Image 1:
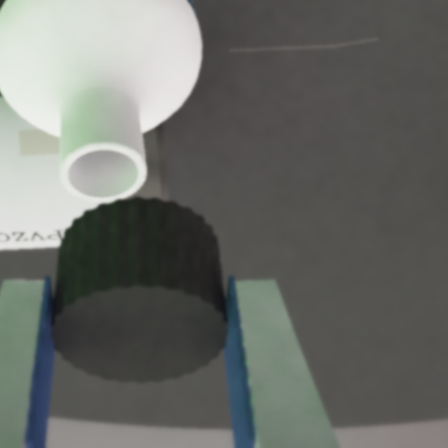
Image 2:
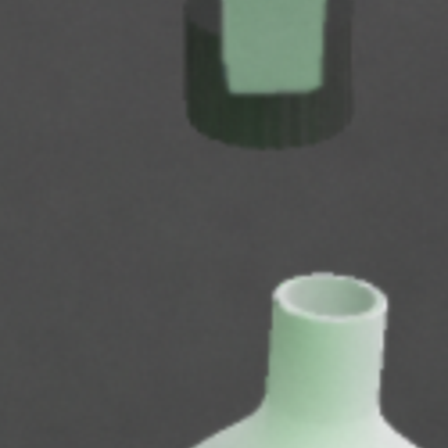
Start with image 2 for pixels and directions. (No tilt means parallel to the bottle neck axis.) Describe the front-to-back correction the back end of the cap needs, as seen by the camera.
Leaning away from the camera
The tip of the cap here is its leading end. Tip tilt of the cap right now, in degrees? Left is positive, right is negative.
-4°
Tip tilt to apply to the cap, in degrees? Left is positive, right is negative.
+4°
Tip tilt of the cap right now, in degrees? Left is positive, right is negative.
-4°
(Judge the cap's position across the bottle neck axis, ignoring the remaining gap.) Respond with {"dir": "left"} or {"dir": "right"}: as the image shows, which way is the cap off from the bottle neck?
{"dir": "left"}
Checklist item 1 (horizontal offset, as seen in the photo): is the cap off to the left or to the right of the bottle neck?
Left
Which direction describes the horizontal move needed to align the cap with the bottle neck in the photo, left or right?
Right
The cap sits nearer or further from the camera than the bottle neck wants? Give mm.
Further, 3 mm.
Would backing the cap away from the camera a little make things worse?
Yes
